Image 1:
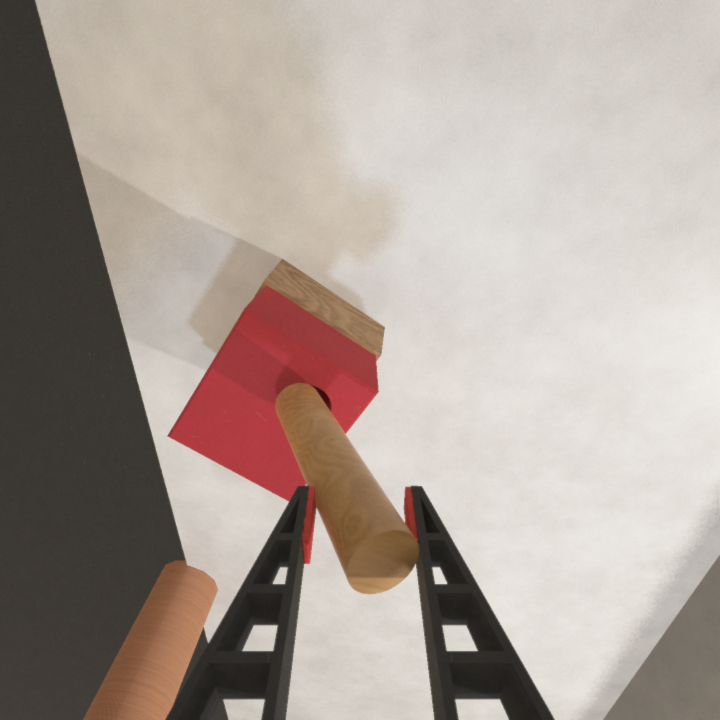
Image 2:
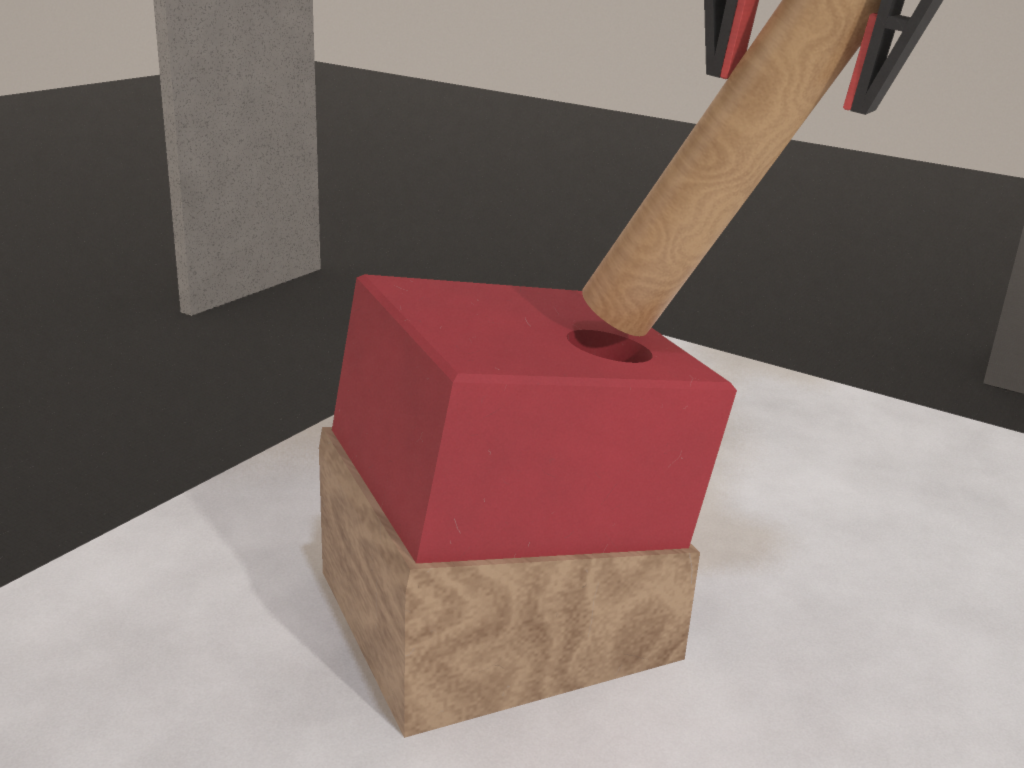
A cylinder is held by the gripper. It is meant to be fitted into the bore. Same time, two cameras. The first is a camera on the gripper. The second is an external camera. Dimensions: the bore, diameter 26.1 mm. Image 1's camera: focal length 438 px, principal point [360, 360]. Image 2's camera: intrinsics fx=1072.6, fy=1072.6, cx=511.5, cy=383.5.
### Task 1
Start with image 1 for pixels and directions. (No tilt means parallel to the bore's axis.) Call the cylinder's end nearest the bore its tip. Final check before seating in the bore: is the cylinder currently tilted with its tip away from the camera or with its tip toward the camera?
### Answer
It is tilted with its tip 7° away from the camera.
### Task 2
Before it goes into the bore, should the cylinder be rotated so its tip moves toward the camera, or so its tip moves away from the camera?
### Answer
It should be rotated so its tip moves toward the camera.
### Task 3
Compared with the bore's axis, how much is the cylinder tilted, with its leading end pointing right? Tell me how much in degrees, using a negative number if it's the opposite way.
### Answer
-20
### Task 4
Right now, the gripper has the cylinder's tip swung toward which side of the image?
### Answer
Left
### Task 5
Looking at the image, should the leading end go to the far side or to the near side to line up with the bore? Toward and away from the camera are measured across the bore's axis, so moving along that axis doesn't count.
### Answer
Far side
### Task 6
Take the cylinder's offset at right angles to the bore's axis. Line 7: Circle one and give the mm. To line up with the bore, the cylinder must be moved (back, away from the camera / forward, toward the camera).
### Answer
Back, away from the camera, 5.1 mm
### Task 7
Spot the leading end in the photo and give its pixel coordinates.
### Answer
[297, 404]
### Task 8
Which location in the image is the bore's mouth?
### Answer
[307, 406]
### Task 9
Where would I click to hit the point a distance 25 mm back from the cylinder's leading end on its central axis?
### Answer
[310, 427]
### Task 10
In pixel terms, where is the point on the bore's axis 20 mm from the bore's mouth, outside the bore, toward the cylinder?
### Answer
[302, 425]
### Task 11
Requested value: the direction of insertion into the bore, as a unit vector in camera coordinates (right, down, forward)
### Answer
[0.01, -0.37, 0.93]
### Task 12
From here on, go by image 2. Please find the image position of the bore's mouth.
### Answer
[609, 345]
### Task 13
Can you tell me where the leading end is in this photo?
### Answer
[615, 310]
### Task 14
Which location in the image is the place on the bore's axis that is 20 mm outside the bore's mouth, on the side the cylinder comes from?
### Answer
[626, 281]
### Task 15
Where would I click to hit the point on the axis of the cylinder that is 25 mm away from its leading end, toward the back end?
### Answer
[662, 244]
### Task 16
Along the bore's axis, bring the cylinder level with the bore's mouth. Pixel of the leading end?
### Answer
[608, 338]
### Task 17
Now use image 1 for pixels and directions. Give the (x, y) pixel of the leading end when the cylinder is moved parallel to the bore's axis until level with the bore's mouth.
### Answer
[300, 396]
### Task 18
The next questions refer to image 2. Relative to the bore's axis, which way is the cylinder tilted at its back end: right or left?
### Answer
Right
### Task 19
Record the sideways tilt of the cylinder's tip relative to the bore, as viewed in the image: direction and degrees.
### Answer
Left, 20°
